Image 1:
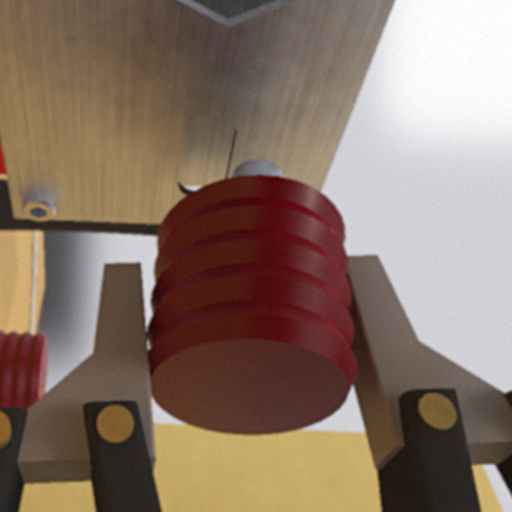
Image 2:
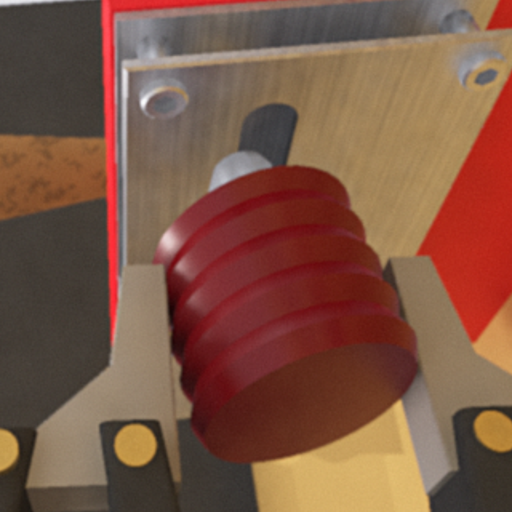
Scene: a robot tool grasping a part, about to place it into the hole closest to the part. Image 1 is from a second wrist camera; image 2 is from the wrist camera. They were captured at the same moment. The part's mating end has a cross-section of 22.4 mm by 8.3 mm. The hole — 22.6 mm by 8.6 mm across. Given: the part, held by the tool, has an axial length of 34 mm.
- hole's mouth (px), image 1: (206,159)
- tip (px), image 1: (248,196)
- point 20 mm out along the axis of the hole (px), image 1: (210,259)
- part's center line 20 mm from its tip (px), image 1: (246,304)
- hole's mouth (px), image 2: (263,153)
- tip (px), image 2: (230,195)
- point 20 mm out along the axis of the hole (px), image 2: (295,262)
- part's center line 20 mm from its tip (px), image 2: (273,312)
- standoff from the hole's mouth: 7.5 mm
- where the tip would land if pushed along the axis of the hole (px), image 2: (221,156)
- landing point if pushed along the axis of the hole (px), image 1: (245,161)
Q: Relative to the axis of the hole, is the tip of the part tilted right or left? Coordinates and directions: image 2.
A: left
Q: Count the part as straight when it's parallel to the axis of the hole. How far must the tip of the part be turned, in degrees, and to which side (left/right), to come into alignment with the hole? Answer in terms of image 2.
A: 5 degrees, right
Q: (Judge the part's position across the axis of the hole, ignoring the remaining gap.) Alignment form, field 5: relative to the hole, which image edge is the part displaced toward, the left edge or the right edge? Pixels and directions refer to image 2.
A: Left edge
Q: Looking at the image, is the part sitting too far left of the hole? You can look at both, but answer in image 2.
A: Yes
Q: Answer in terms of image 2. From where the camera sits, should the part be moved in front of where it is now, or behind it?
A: behind
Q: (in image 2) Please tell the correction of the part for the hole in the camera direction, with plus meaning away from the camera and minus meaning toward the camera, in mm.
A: +2.0 mm
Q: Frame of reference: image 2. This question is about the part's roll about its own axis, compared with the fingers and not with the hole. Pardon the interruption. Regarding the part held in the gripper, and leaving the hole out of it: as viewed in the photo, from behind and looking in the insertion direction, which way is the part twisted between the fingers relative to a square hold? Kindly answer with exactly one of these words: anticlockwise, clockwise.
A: clockwise
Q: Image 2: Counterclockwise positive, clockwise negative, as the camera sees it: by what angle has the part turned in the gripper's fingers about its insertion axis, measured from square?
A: -4°
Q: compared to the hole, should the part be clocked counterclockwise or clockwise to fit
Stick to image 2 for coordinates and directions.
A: counterclockwise
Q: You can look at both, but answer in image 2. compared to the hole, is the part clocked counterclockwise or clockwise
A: clockwise
